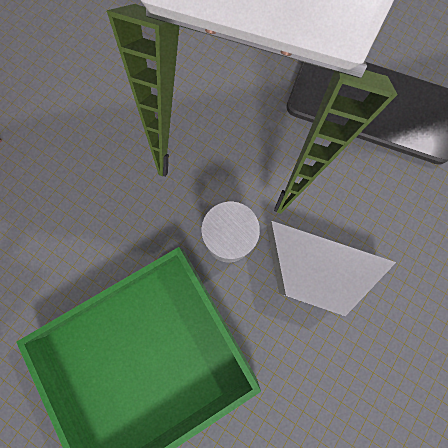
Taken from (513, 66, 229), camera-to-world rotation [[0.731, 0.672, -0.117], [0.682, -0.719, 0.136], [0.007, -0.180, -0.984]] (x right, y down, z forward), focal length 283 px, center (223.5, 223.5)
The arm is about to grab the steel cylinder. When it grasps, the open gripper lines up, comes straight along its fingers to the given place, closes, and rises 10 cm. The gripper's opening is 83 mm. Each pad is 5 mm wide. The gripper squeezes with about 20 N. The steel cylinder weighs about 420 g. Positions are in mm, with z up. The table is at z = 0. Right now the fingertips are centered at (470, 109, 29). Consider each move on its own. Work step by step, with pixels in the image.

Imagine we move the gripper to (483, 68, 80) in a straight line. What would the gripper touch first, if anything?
Path of the gripper's tip: (219, 192) to (183, 235)
Height above the table: 29 mm to 80 mm
Nothing is in the way.
Answer: Nothing

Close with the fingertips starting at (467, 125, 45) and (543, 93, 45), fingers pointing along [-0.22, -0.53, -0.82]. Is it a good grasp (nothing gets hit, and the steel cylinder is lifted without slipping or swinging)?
Open fingertips: (232, 165) and (285, 277)
Their height above the table: 45 mm
Way in: clear.
The fingers overlap it by 1 mm from their tips.
They meet a corner or a slope.
That's too steep for friction to hold.
Answer: No

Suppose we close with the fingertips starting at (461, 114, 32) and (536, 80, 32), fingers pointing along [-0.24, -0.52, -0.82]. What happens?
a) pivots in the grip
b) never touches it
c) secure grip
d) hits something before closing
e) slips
Open fingertips: (215, 177) and (261, 284)
Their height above the table: 32 mm
Way in: clear.
The fingers overlap it by 21 mm from their tips.
Width at the pads: 35 mm
Once gripped, the pads press on it about 15° from head-on.
Weight: about 420 g
Center of mass: (229, 235)
The pads can hold that.
Answer: c

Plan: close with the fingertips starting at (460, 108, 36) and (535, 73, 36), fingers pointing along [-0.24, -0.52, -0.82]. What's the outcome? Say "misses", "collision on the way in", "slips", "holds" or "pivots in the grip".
Open fingertips: (208, 180) and (253, 291)
Their height above the table: 36 mm
Way in: clear.
The fingers overlap it by 18 mm from their tips.
Width at the pads: 36 mm
Once gripped, the pads press on it head-on.
Weight: about 420 g
Center of mass: (229, 235)
The pads can hold that.
Answer: holds

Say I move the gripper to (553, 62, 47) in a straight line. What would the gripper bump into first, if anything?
Path of the gripper's tip: (219, 192) to (265, 326)
Height above the table: 29 mm to 47 mm
Nothing is in the way.
Answer: Nothing

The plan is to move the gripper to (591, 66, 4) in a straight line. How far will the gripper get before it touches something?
Path of the gripper's tip: (219, 192) to (298, 347)
Height above the table: 29 mm to 4 mm
After 16 mm, a finger hits the trapezoidal steel block at (287, 228).
Answer: About 16 mm

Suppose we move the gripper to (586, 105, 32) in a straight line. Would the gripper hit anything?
Path of the gripper's tip: (219, 192) to (341, 308)
Height above the table: 29 mm to 32 mm
After 46 mm, a finger hits the steel cylinder at (208, 219).
Answer: Yes.

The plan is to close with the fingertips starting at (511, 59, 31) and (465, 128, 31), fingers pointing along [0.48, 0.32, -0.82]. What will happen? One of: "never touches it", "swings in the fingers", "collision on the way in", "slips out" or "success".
Open fingertips: (213, 281) and (232, 168)
Their height above the table: 31 mm
Way in: clear.
The fingers overlap it by 22 mm from their tips.
Width at the pads: 35 mm
Once gripped, the pads press on it about 15° from head-on.
Weight: about 420 g
Center of mass: (229, 235)
The pads can hold that.
Answer: success
